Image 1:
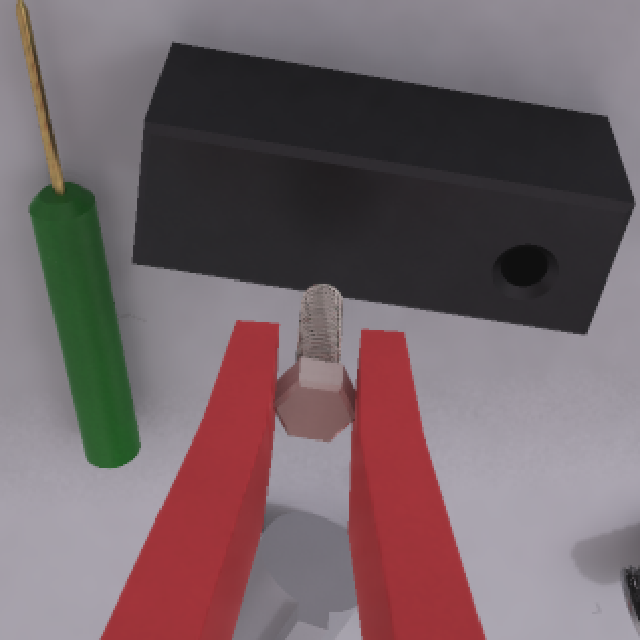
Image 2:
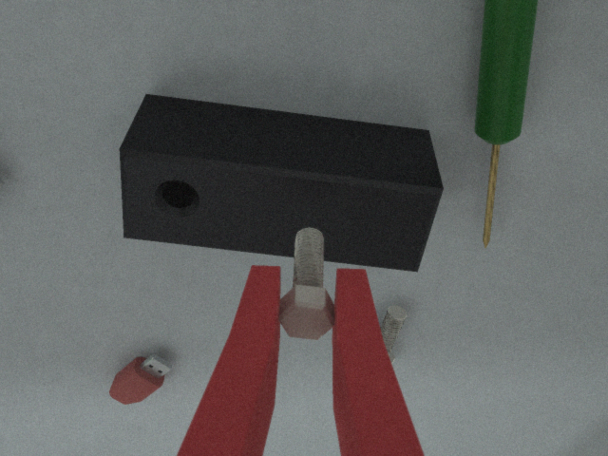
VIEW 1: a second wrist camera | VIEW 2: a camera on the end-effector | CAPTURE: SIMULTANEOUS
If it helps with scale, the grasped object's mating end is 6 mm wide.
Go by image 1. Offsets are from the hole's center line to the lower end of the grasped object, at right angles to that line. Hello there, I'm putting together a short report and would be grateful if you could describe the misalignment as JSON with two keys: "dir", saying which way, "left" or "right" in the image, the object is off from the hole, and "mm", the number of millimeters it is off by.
{"dir": "left", "mm": 29.3}
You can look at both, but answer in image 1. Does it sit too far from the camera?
No.
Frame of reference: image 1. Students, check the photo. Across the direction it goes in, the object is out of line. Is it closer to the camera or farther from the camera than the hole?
Closer
